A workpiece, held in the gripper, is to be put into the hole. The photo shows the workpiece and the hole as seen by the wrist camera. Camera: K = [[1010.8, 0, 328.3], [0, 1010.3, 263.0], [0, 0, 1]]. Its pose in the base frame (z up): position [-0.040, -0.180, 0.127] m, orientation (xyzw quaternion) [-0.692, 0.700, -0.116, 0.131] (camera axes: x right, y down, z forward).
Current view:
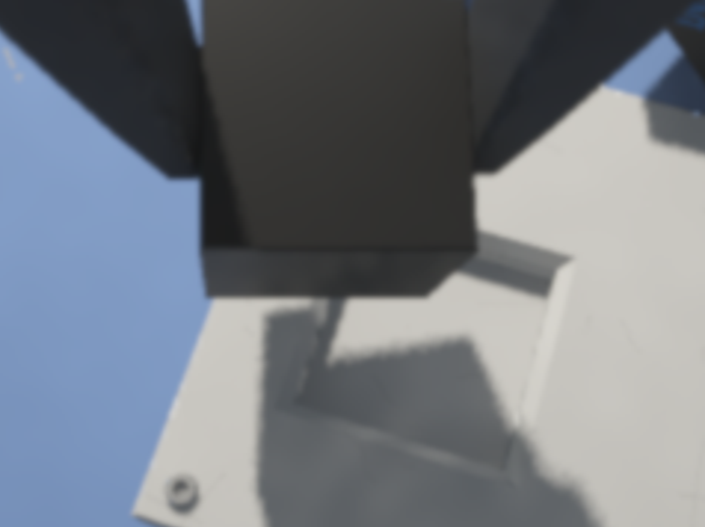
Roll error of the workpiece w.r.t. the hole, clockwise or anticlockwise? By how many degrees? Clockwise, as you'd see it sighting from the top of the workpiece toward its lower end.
19 degrees anticlockwise
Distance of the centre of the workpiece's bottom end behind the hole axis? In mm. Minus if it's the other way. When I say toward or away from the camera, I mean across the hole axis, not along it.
+12.4
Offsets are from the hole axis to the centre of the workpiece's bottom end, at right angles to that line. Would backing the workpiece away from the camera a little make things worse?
Yes
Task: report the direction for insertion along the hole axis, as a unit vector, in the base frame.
[0.00, 0.00, -1.00]
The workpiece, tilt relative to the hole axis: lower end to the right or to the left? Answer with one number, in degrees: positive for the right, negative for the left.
-7
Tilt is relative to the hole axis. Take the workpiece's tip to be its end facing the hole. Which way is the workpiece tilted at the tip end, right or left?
Left
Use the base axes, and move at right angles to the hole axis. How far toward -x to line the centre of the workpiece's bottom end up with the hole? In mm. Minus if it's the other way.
+13.7
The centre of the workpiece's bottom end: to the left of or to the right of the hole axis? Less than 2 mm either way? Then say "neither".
Left
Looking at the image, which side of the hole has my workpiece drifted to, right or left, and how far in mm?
Left, 16.7 mm
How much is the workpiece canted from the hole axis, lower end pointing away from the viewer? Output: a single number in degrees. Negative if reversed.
+8
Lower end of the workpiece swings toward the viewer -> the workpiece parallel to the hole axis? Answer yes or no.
Yes
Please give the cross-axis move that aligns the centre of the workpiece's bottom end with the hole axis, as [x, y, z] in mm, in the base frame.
[-13.7, -15.7, 0.0]
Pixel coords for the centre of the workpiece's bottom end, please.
(315, 192)
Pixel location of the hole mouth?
(428, 331)
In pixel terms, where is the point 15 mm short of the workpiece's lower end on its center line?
(326, 157)
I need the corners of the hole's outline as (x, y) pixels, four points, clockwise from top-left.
(358, 207), (560, 265), (506, 469), (291, 400)
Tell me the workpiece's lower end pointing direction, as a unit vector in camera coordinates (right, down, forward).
[-0.09, 0.21, 0.97]
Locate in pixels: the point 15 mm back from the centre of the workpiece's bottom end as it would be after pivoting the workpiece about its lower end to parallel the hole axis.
(311, 140)
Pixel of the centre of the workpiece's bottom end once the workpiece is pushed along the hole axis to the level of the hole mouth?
(320, 245)
